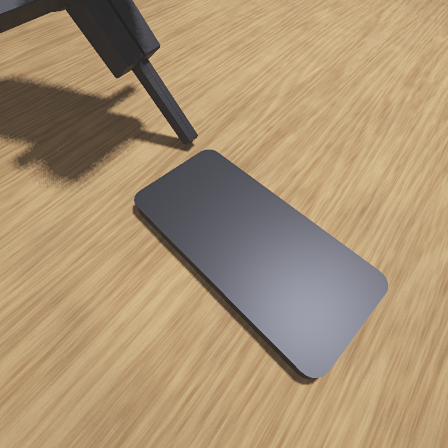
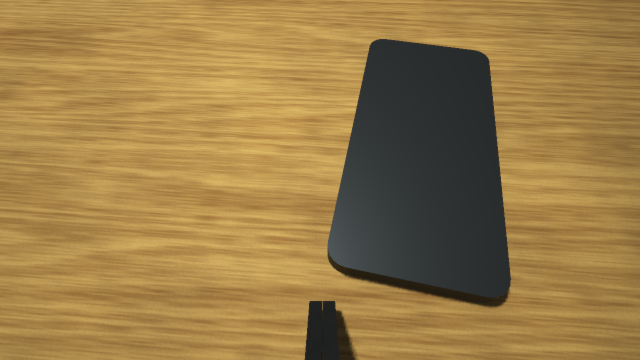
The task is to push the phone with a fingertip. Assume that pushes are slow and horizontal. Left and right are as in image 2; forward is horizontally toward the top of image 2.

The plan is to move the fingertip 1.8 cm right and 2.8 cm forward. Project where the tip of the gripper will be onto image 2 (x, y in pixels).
[363, 242]

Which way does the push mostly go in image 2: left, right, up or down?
up

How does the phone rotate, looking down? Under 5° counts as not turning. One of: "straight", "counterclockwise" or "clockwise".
straight
